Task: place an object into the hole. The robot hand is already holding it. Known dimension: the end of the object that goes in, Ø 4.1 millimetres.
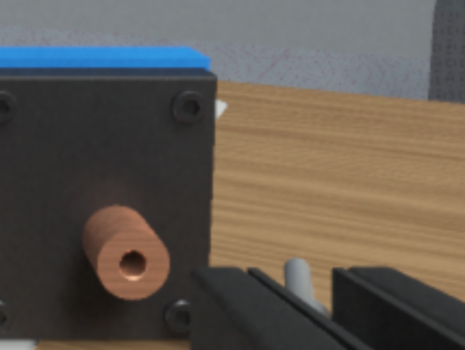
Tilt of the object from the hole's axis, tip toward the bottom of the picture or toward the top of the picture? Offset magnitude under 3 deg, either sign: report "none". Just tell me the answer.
none

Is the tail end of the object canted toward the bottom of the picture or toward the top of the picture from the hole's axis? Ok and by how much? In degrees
0 deg

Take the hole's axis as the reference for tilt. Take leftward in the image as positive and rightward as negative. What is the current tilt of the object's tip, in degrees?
-20°

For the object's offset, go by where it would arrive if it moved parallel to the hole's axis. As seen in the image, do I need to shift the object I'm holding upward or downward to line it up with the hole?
downward

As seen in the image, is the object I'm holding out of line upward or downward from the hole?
upward

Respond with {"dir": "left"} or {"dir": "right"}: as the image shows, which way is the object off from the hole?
{"dir": "right"}

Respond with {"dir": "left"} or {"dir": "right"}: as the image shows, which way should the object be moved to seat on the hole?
{"dir": "left"}

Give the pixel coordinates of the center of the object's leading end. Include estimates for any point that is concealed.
(296, 269)

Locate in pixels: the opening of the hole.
(133, 264)

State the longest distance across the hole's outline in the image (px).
27

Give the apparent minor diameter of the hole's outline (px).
26

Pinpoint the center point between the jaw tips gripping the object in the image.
(294, 337)

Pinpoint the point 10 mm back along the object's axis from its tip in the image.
(299, 292)

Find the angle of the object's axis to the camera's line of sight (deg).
21

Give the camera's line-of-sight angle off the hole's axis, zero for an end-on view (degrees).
26

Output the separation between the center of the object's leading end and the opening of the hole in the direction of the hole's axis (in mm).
7.8

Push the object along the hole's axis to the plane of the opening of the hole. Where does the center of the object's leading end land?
(278, 251)

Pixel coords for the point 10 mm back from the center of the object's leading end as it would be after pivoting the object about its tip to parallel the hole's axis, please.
(323, 293)
